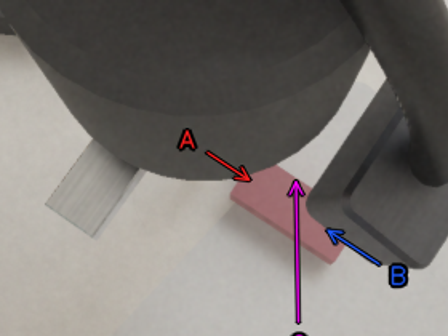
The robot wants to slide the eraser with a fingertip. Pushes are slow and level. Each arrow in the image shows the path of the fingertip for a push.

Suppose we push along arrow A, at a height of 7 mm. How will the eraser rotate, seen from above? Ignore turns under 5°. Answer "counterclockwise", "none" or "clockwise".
none
